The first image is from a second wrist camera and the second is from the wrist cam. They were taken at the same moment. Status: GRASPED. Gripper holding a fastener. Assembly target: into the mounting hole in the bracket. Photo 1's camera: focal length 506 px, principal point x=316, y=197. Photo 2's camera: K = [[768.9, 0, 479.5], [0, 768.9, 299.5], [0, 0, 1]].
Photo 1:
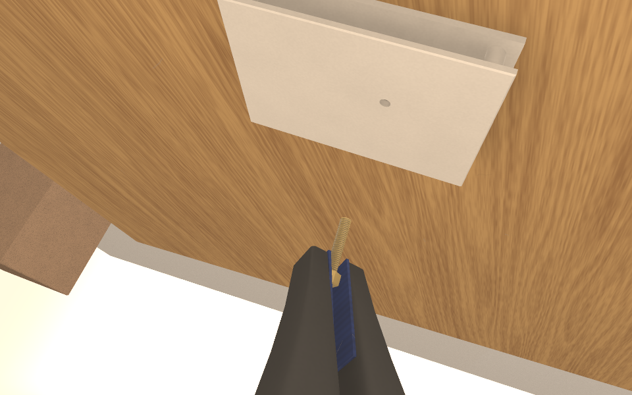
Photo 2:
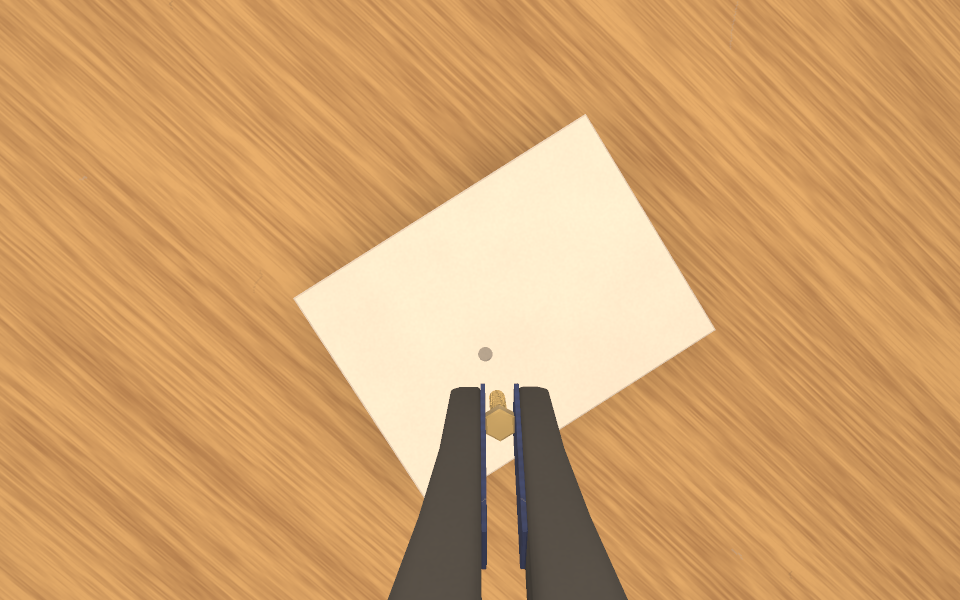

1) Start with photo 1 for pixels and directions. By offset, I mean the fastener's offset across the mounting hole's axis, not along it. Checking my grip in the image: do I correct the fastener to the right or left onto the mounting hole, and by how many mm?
Left, 1.7 mm

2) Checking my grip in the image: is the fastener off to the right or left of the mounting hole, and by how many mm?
Right, 1.7 mm

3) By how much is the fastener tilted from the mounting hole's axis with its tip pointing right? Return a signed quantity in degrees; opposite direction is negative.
-5

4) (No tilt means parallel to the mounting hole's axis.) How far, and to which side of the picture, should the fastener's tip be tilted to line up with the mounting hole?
5° to the right

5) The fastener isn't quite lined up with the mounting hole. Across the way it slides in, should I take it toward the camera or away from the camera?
away

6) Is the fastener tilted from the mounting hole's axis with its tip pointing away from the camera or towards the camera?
Away

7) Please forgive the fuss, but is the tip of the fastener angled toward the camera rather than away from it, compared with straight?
No

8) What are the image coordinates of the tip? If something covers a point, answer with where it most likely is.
x=346, y=219

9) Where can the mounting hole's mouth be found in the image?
x=384, y=103

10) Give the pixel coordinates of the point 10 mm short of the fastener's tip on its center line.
x=335, y=254

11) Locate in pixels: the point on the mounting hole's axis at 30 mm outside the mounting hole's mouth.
x=350, y=189

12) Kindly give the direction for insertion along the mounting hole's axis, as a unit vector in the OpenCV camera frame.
[0.36, -0.85, 0.38]

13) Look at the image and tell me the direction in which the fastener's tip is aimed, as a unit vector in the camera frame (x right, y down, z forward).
[0.28, -0.86, 0.42]

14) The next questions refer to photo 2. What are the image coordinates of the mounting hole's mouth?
x=485, y=354

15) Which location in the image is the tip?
x=497, y=397

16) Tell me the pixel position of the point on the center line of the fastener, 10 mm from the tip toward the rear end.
x=498, y=412

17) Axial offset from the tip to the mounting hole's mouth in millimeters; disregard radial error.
39.5 mm

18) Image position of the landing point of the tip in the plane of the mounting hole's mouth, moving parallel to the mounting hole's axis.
x=482, y=365

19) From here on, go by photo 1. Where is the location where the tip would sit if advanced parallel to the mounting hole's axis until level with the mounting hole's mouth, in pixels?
x=392, y=100
